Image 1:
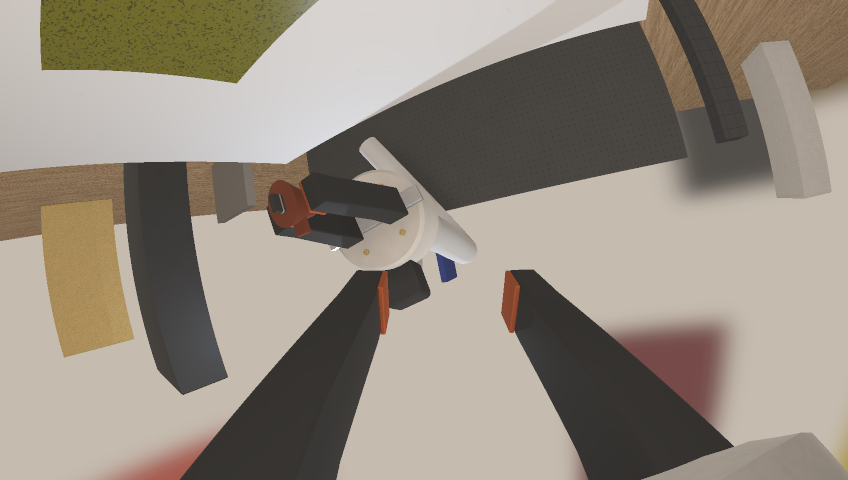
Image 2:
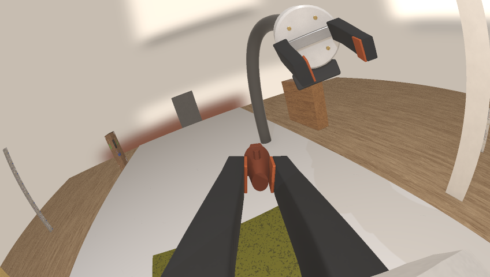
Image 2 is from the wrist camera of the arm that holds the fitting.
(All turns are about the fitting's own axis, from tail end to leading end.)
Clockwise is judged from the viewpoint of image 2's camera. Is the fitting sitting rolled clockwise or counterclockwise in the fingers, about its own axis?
Counterclockwise
